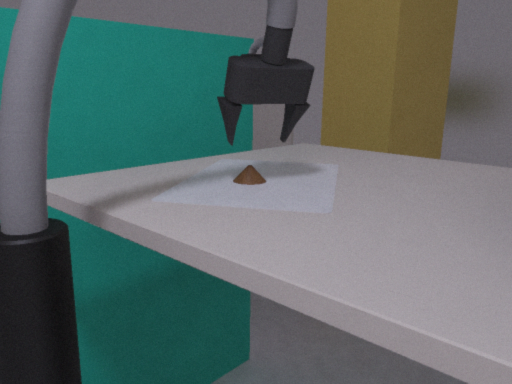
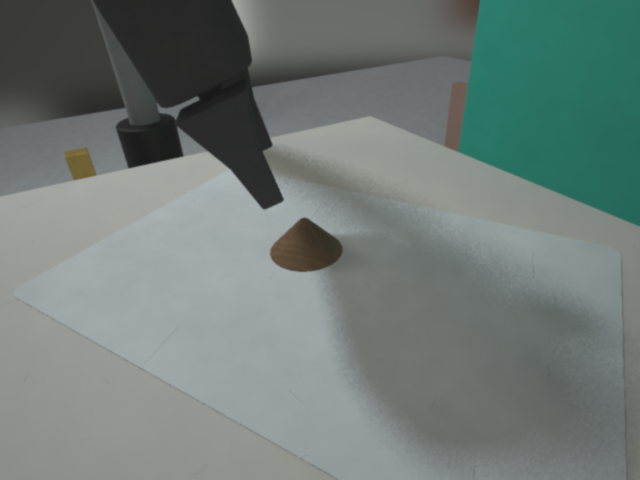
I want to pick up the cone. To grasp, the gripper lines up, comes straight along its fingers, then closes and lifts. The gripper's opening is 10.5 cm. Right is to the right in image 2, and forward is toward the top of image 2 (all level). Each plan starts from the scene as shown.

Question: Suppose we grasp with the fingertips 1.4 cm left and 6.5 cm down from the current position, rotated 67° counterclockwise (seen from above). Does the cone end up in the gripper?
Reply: No

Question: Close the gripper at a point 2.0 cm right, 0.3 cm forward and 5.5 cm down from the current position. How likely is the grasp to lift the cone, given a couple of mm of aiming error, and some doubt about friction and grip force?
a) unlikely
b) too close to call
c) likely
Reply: a

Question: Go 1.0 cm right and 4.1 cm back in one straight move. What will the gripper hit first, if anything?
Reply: Nothing
